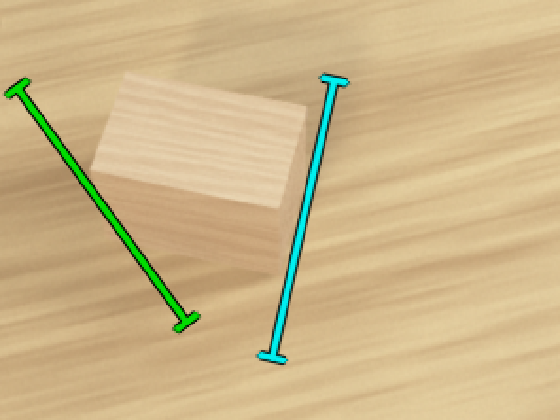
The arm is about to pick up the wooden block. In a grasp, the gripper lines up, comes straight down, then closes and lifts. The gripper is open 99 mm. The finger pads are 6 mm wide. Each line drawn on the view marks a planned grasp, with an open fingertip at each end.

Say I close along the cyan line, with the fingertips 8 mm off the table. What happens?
A finger catches its edge, and pushes it aside.
